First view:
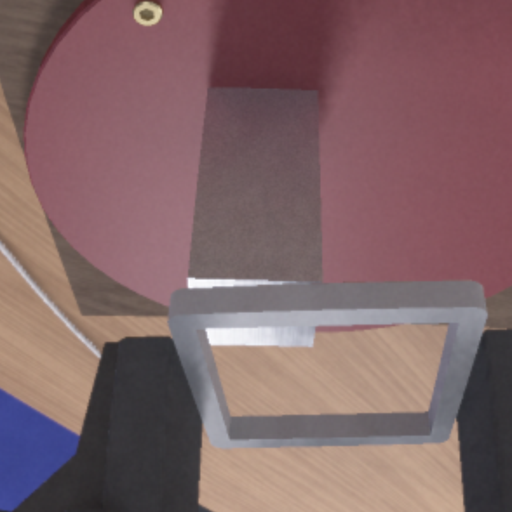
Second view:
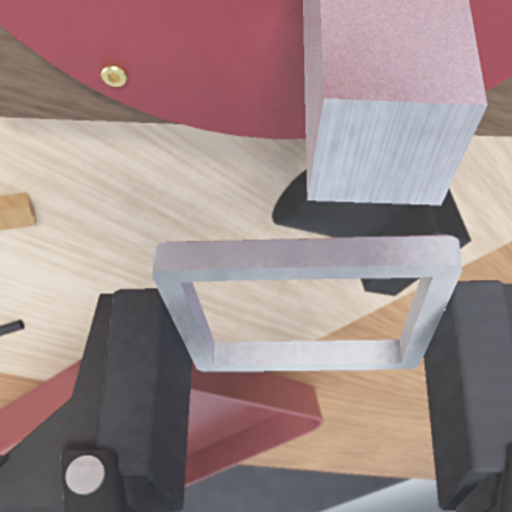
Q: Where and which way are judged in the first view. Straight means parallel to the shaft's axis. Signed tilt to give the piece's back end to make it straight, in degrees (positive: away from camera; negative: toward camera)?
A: +3°
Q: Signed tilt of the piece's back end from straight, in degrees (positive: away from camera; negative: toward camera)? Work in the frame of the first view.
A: -3°
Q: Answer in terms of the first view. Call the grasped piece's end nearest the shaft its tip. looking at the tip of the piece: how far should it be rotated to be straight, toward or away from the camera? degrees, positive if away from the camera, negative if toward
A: -3°
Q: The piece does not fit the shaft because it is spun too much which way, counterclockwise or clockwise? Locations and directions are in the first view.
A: counterclockwise
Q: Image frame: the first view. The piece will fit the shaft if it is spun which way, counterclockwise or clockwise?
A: clockwise
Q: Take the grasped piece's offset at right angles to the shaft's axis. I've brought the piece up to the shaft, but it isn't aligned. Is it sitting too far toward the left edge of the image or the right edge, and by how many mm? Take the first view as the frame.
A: The right edge, 11 mm
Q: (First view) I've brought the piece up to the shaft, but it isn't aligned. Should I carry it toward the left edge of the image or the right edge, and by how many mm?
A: The left edge, 11 mm
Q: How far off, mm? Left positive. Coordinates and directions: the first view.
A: -11 mm
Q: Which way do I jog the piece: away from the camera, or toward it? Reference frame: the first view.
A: away
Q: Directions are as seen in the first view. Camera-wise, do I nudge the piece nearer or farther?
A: farther
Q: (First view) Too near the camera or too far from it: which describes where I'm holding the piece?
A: Too near the camera.
